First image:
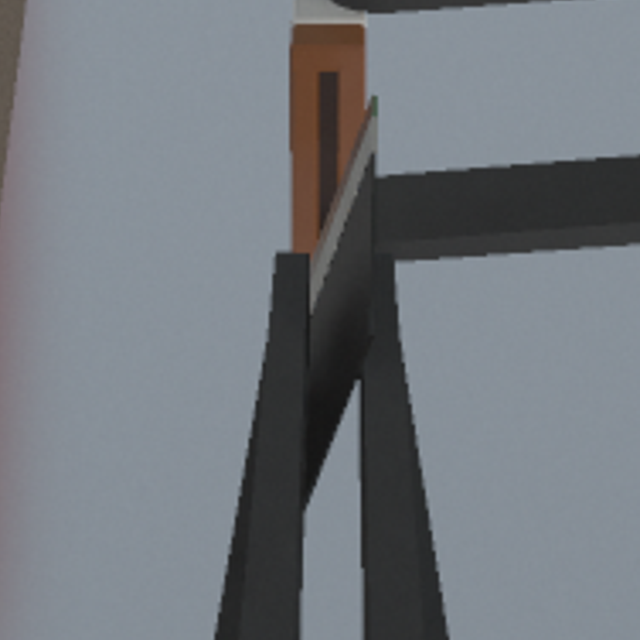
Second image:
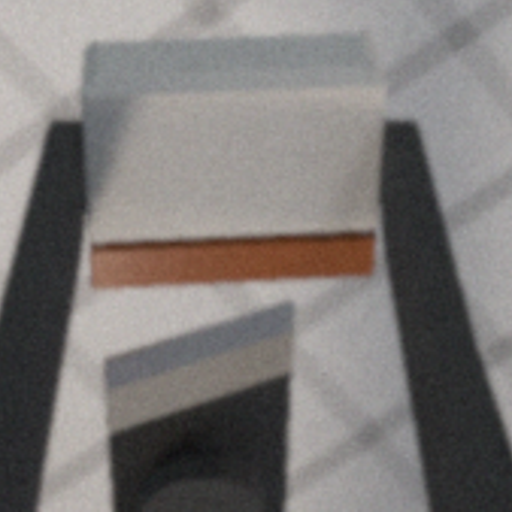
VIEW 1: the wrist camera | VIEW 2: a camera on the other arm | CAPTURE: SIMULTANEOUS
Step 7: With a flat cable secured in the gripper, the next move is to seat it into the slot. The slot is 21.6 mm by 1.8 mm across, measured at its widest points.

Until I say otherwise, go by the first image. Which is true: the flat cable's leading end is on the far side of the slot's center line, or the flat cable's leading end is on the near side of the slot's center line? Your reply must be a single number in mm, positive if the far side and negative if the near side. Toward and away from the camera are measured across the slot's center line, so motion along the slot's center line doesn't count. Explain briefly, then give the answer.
The first image: tip at (341, 185), slot at (327, 168)
The second image: tip at (201, 330), slot at (231, 256)
Let g be the gap along the axis, d the offset away from the first image's camera, and s the offset to the right in the first image
s ≈ 1.4 mm
In the first image it looks 1.6 mm out along the axis: 0.53 g + 0.85 d - 0.01 s = 1.6
In the second image it looks 6.9 mm out along the axis: 0.71 g - 0.05 d + 0.7 s = 6.9
Solving: g = 8.1 mm, d = -3.2 mm
So: -3.2

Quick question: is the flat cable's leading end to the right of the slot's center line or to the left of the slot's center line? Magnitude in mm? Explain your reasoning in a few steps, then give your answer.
Tip at (341, 185), slot at (327, 168)
Gap along the axis ≈ 8.0 mm
Pushed straight in, it lands at (341, 141)
Its miss has a component of 14.1 px right
Scale that way ≈ 9.84 px/mm
Offset = 14.1 / 9.84 = 1.4 mm
So: Right, 1.4 mm

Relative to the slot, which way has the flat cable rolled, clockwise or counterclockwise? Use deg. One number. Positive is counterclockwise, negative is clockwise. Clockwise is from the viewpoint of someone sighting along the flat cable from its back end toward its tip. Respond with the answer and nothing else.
-17

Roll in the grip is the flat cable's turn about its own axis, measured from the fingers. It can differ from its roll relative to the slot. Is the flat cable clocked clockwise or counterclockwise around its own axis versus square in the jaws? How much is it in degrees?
Clockwise, 17°

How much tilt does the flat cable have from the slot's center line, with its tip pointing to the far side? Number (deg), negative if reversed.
0
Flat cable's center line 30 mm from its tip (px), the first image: (329, 412)
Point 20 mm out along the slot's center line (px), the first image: (325, 292)
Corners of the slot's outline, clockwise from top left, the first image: (318, 72), (337, 72), (335, 258), (318, 258)
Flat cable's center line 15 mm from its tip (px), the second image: (202, 432)
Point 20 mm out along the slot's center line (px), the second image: (231, 402)
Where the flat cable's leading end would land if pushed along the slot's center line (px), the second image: (200, 268)

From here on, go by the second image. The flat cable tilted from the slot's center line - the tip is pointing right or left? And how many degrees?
0°
